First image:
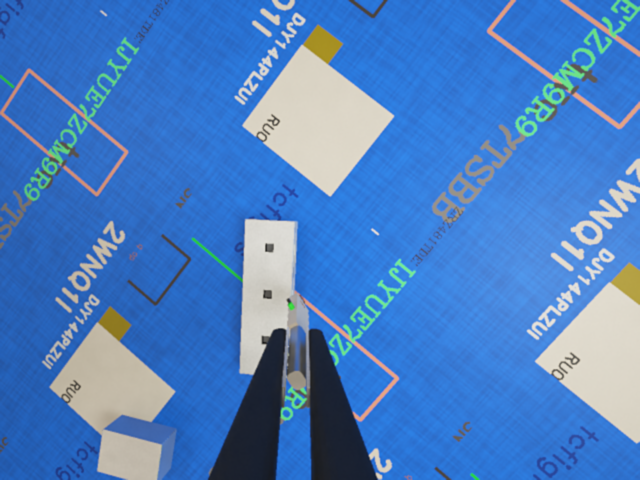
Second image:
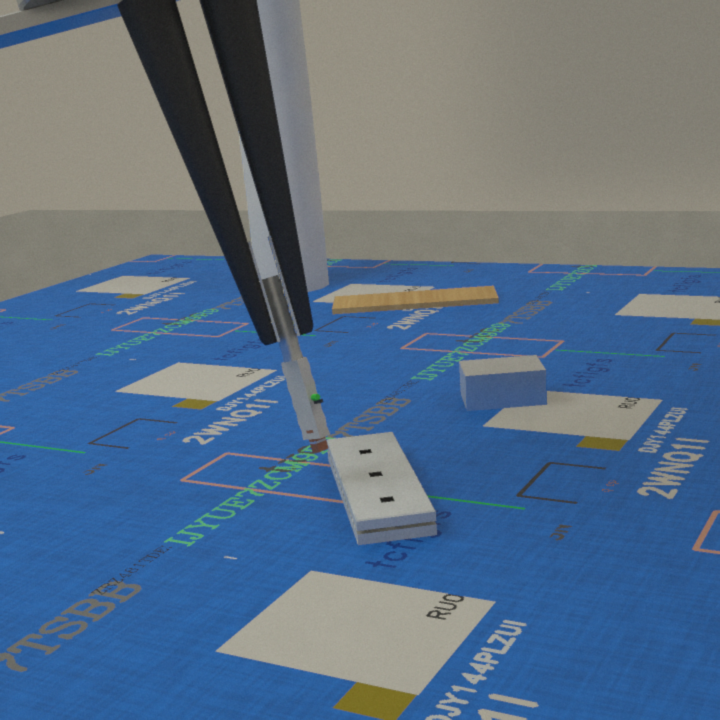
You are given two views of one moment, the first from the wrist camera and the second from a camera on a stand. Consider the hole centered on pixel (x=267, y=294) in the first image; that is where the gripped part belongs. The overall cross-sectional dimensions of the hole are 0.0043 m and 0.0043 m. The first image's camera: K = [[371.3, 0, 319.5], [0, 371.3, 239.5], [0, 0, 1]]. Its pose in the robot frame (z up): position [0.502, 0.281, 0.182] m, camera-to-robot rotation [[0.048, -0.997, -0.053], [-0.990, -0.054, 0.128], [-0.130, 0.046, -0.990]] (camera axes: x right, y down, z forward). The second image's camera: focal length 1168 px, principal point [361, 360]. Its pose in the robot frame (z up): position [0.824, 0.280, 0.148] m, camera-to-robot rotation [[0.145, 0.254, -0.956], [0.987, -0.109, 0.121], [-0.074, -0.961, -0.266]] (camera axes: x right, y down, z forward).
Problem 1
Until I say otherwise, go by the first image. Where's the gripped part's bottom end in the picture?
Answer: [298, 299]
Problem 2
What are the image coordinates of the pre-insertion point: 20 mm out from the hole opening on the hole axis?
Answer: [255, 303]
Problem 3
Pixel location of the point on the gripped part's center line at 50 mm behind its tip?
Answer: [297, 363]
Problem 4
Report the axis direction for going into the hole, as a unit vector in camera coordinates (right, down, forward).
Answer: [0.13, -0.05, 0.99]
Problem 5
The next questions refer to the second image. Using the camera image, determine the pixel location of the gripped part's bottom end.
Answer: [320, 450]
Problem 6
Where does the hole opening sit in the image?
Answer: [375, 474]
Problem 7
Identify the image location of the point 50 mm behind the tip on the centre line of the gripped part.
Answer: [276, 303]
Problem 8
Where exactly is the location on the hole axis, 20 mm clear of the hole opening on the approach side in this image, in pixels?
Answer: [371, 416]
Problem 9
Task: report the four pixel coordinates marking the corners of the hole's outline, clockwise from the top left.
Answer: [368, 472], [381, 471], [383, 475], [370, 477]
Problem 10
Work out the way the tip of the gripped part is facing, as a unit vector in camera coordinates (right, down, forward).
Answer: [0.28, 0.96, 0.09]
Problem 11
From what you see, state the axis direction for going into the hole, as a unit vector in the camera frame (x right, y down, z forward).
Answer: [0.07, 0.96, 0.27]
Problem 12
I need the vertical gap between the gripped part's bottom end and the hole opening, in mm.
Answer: 11 mm
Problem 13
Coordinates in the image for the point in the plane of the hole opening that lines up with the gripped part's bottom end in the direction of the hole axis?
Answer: [323, 481]
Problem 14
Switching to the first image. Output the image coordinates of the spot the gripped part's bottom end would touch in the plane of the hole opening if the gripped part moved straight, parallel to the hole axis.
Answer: [303, 295]
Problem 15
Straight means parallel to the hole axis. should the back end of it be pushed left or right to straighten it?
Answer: left
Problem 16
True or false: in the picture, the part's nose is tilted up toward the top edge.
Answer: True
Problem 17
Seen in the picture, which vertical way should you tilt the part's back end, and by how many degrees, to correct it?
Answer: Up, 12°
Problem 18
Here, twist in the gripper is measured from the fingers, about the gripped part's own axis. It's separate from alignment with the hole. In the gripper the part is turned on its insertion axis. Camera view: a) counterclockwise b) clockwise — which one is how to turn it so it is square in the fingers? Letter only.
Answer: b
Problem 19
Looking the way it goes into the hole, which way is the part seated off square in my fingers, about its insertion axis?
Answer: Counterclockwise
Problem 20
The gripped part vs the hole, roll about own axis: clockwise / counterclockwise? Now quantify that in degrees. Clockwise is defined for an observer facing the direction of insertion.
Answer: Can't tell exactly from this view: probably between 15° counterclockwise and 45° counterclockwise. I'd look again from closer, or from another side.
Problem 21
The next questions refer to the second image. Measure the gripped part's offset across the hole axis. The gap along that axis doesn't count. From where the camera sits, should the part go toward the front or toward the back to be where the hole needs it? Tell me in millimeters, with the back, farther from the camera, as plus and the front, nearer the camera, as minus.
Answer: +3 mm
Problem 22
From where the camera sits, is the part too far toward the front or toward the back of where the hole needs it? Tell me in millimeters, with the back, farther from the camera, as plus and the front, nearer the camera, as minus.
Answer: -3 mm
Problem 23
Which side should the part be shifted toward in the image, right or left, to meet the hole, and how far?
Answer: Right, 17 mm
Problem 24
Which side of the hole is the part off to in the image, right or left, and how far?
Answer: Left, 17 mm
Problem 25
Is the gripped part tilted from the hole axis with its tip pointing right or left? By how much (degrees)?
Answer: right, 12°
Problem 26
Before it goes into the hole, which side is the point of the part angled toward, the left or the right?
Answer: It's angled toward the right.
